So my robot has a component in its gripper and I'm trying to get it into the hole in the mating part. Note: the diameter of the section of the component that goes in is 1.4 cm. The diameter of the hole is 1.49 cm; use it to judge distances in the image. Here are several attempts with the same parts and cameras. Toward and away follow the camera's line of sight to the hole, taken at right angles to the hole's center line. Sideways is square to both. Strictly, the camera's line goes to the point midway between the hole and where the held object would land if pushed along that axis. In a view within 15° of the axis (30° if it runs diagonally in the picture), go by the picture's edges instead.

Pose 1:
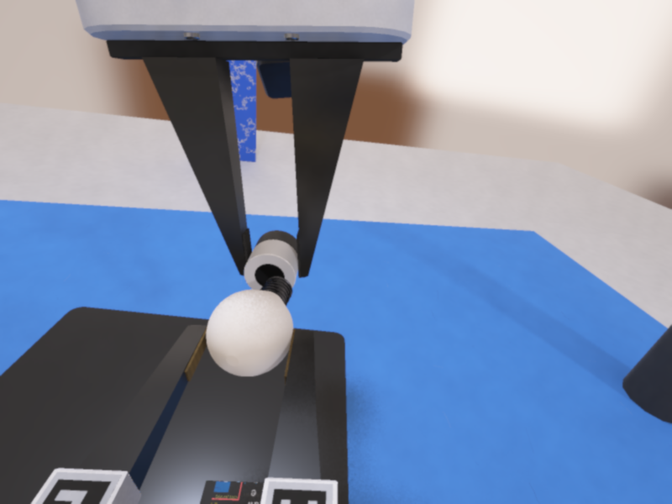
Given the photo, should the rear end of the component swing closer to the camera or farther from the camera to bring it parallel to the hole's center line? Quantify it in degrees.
2.6 degrees farther
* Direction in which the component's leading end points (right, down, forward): [0.16, -0.40, 0.90]

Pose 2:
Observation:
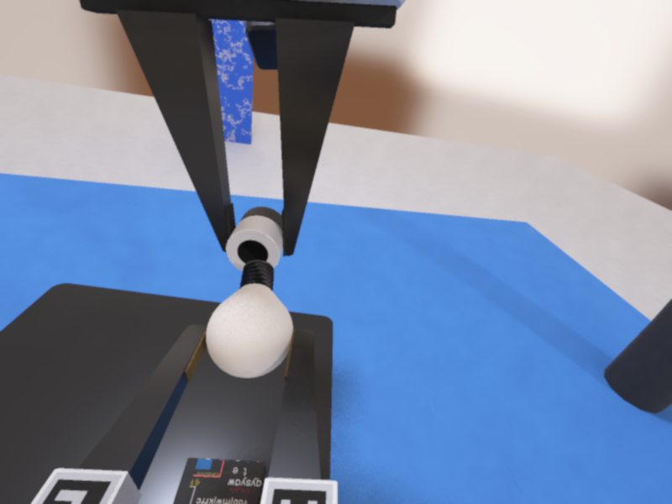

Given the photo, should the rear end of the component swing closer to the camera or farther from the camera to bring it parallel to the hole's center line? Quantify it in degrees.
9.3 degrees closer
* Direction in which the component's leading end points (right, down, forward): [-0.08, -0.70, 0.71]

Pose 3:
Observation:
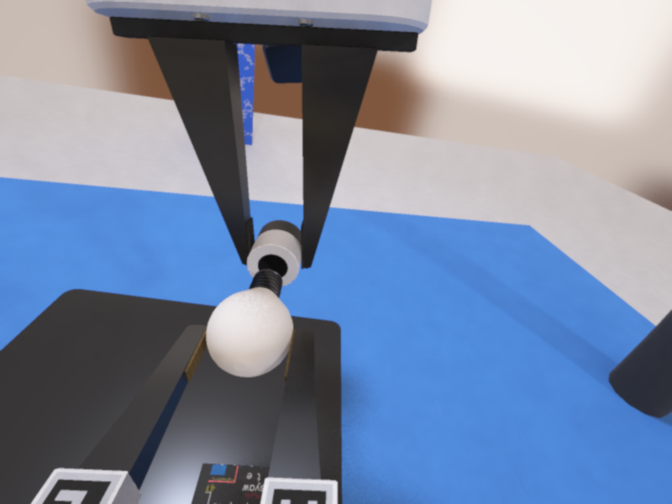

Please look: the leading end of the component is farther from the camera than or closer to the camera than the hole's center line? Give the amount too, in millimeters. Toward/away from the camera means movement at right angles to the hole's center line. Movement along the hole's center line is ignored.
0 mm

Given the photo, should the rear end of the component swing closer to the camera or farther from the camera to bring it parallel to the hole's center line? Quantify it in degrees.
0.0 degrees
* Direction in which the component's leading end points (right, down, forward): [0.02, -0.53, 0.85]

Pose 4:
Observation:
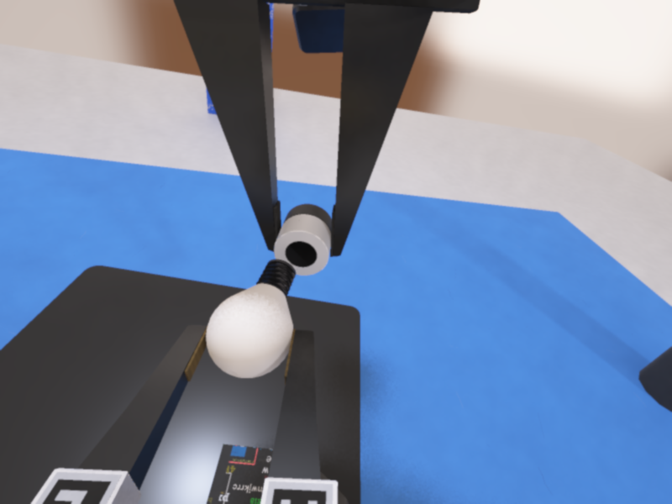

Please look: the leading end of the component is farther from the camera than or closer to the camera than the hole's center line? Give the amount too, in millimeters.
4 mm farther

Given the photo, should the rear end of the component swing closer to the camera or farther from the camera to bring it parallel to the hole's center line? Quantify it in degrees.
14.9 degrees closer
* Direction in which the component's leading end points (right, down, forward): [0.25, -0.72, 0.65]
